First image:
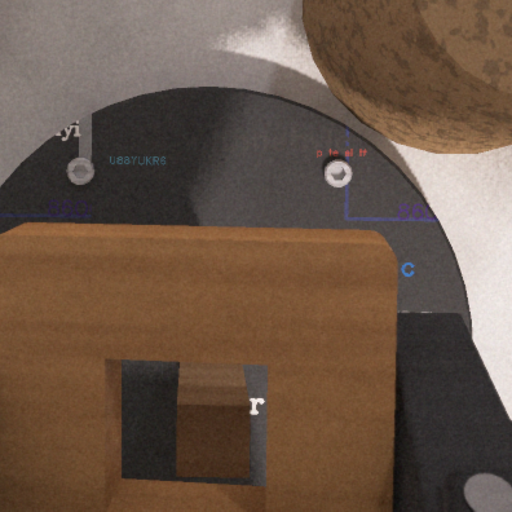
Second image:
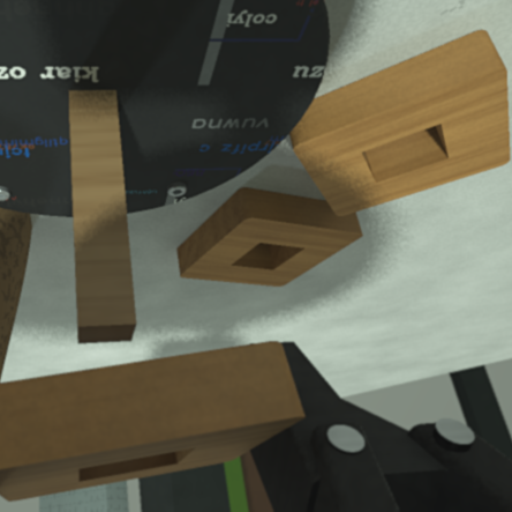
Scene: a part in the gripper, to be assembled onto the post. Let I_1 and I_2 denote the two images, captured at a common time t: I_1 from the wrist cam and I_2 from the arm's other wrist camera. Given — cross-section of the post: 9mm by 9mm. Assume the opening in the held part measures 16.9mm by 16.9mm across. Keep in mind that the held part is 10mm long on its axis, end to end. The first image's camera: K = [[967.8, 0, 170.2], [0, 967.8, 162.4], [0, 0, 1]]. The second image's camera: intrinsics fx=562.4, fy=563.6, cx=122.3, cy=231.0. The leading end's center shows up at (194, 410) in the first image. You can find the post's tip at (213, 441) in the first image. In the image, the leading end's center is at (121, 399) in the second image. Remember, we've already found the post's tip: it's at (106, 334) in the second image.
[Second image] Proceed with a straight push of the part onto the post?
Not yet. Swing the part's tail end 6 deg left, pivoting on its leading end. Move the part 6.7 mm to the near side. Then slide it straight on.
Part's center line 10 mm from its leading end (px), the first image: (184, 441)
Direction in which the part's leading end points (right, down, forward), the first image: [0.12, -0.07, 0.99]
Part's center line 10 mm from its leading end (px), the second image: (132, 464)
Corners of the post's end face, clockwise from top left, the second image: (77, 326), (136, 323), (131, 341), (77, 343)
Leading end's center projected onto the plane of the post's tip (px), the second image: (117, 345)
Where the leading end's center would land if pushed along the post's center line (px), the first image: (194, 388)
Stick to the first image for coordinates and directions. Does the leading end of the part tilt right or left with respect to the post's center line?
Right
